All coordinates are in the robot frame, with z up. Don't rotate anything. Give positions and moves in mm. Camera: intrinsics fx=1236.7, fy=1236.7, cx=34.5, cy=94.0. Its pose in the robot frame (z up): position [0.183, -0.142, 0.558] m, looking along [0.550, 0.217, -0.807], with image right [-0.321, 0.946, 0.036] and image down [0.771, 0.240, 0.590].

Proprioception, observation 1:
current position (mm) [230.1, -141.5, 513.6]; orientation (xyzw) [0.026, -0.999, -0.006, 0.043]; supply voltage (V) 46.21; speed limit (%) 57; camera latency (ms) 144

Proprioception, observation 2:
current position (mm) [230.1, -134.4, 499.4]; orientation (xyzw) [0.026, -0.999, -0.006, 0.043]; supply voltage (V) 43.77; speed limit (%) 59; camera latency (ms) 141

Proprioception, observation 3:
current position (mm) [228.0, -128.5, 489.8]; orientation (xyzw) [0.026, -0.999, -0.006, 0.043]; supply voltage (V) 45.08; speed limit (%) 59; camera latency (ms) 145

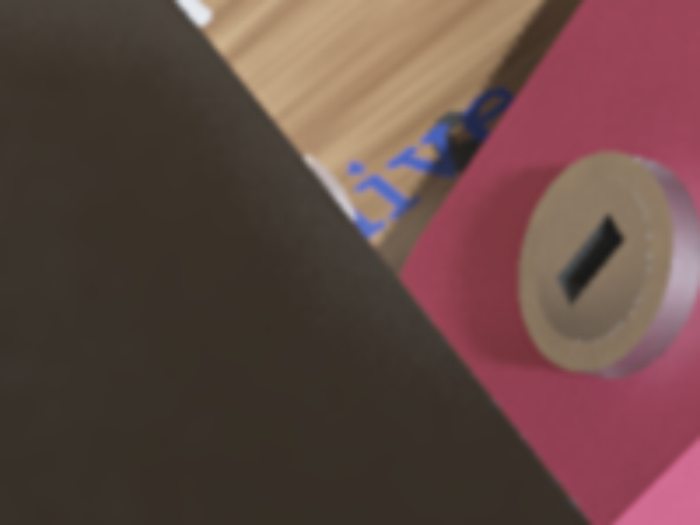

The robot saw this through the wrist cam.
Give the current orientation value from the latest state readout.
[0.026, -0.999, -0.006, 0.043]
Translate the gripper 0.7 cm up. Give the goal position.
[228.0, -128.5, 496.8]
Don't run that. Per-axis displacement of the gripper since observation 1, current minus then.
[-2.1, 13.0, -23.8]
